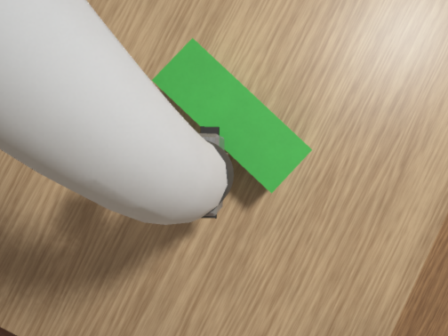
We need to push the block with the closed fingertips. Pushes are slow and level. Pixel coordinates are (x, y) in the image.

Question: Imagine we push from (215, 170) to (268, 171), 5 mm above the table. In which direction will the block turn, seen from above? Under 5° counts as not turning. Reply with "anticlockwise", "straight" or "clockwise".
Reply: anticlockwise
